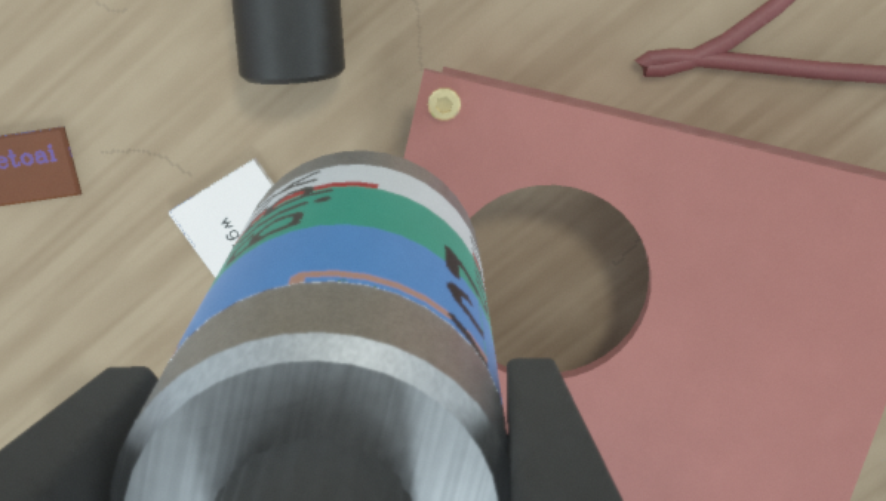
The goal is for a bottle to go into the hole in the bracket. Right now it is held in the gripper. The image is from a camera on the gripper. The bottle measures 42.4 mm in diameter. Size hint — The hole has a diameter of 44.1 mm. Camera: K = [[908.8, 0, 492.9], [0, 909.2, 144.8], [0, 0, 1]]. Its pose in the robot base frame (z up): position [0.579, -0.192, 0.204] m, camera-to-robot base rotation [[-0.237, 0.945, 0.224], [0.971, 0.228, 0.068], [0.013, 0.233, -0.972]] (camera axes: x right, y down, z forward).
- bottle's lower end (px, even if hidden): (362, 260)
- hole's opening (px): (547, 285)
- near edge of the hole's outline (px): (555, 185)
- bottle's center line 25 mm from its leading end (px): (351, 320)
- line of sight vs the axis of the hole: 22.6°
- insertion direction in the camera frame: [-0.01, -0.23, 0.97]
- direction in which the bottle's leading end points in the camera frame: [-0.07, -0.25, 0.96]
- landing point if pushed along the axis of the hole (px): (376, 219)
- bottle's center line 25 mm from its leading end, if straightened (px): (341, 317)
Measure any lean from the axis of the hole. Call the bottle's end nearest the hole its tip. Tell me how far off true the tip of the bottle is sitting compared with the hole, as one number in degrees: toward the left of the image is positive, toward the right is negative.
3.4°
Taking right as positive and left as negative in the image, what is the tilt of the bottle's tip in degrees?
-3.4°
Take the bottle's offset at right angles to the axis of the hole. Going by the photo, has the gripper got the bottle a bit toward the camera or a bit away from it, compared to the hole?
A bit toward the camera, 13 mm.
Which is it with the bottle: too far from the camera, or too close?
Too close to the camera, 13 mm.
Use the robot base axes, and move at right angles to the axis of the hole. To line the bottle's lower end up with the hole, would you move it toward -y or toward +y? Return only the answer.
+y
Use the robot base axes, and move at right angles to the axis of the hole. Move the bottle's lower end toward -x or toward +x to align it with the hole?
+x
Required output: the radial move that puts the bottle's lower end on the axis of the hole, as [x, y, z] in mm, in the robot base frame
[5.9, 38.0, 0.0]
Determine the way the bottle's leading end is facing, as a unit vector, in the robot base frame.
[-0.01, -0.06, -1.00]
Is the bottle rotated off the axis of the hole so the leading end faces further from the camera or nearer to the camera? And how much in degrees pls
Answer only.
1.1° nearer
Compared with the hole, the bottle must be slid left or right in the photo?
Right
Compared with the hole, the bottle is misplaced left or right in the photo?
Left
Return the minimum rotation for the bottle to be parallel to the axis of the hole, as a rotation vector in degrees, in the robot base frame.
[4, 0, 0]
